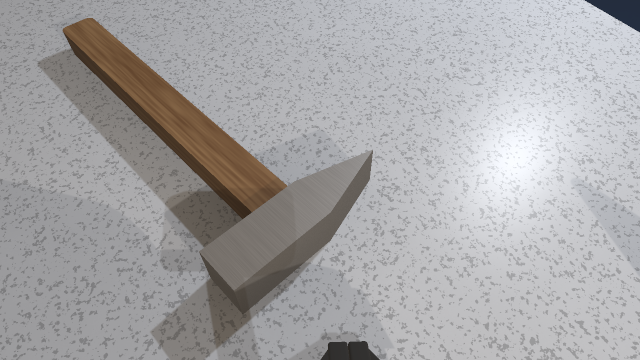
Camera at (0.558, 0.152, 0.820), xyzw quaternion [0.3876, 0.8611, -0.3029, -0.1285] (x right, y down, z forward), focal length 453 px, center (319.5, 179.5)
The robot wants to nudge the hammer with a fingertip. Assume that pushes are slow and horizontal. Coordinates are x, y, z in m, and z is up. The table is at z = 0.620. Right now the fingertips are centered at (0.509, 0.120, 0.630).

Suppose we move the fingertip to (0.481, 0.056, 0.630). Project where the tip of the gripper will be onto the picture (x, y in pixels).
(283, 227)

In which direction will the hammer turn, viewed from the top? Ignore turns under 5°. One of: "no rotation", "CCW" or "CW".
no rotation
